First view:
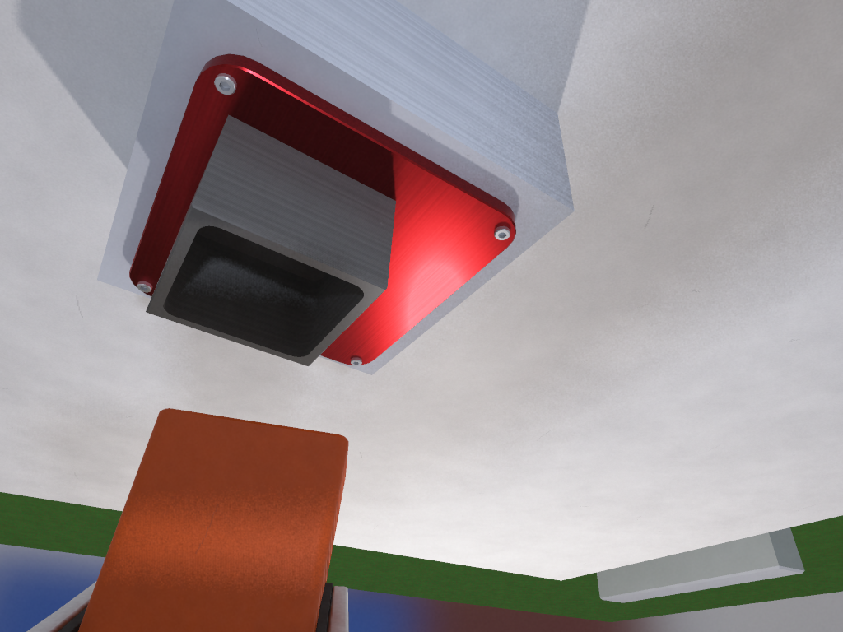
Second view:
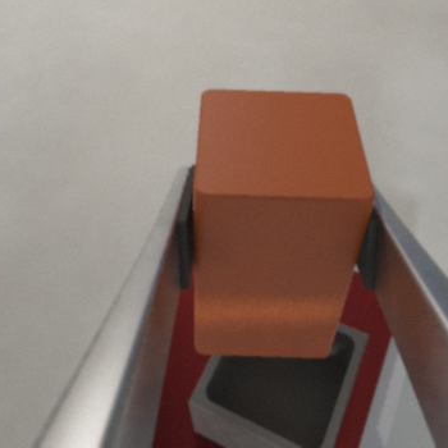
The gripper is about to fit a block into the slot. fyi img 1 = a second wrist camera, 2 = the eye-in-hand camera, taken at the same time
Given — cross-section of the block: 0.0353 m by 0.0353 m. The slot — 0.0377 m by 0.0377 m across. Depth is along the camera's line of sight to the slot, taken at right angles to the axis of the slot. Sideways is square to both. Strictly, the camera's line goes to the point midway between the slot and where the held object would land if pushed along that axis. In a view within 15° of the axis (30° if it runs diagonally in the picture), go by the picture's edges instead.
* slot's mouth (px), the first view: [261, 301]
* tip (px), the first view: [265, 446]
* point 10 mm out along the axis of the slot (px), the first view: [251, 337]
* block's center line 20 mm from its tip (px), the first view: [238, 547]
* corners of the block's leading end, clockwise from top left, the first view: [161, 407], [346, 435], [343, 476], [200, 454]
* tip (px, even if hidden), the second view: [260, 298]
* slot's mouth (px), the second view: [281, 367]
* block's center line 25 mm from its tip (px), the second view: [267, 241]
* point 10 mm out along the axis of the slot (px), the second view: [283, 354]
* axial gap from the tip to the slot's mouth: 33 mm
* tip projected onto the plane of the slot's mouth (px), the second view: [259, 346]
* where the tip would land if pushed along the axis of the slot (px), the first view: [292, 321]
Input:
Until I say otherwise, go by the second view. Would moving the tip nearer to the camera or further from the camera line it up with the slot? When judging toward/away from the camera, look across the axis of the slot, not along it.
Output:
nearer
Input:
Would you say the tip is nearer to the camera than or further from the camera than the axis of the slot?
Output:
further
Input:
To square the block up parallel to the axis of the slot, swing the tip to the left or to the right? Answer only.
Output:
right
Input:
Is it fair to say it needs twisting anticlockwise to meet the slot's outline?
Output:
No
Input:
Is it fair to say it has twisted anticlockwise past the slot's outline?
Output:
Yes
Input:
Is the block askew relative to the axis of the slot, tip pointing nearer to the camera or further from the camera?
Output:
nearer
